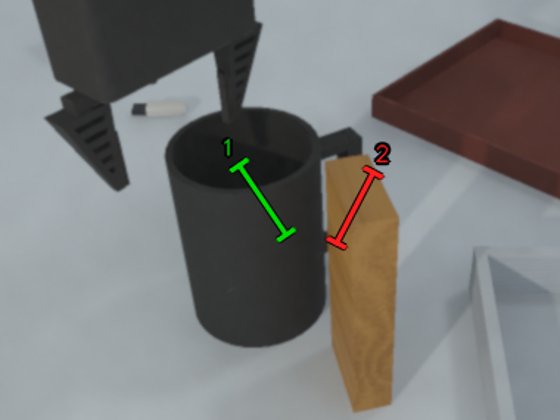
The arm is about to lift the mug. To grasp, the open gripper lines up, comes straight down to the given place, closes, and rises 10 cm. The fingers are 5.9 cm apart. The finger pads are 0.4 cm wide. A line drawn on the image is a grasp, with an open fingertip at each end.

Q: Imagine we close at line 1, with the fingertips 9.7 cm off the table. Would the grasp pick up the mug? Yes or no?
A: Yes
